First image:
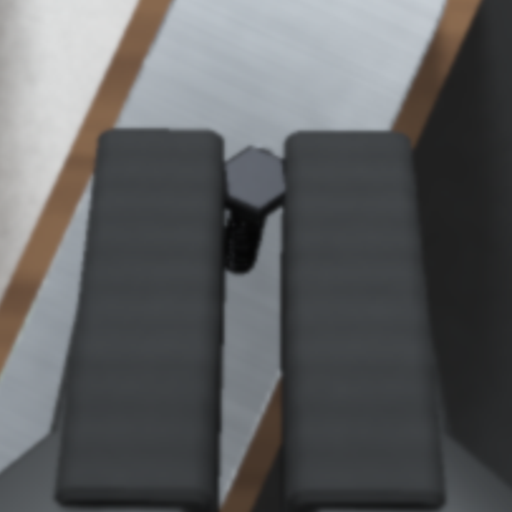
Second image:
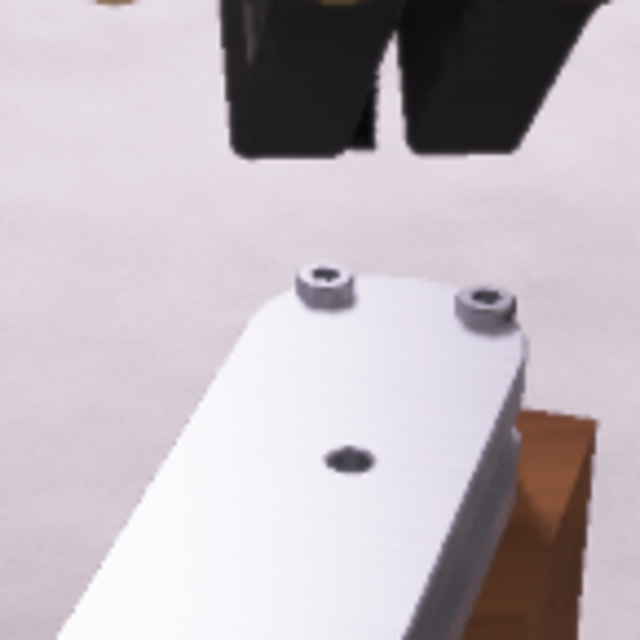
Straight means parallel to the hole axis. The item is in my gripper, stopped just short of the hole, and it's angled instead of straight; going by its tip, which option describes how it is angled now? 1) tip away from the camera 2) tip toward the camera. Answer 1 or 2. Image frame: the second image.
2

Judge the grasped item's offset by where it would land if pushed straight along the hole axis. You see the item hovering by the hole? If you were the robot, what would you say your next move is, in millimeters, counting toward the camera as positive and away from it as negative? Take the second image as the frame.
-4.0 mm

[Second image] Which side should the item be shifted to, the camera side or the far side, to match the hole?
The far side, 4.0 mm.

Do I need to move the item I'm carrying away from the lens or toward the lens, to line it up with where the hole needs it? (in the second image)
I need to move it away from the lens.
